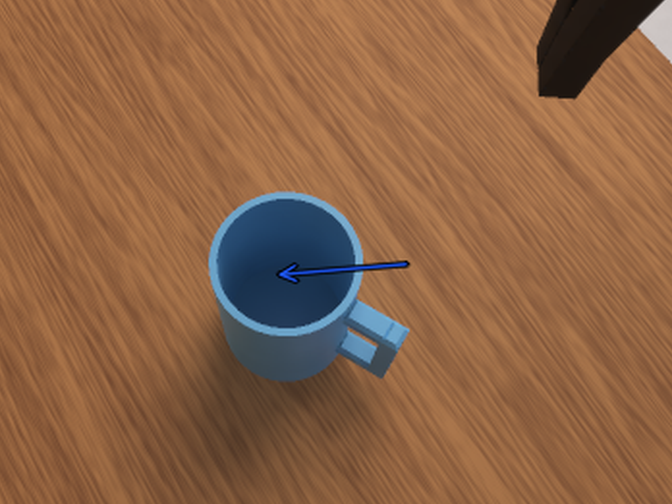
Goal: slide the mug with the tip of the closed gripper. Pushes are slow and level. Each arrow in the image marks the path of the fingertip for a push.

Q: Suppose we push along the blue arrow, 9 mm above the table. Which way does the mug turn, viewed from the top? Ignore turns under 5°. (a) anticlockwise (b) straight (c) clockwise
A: a
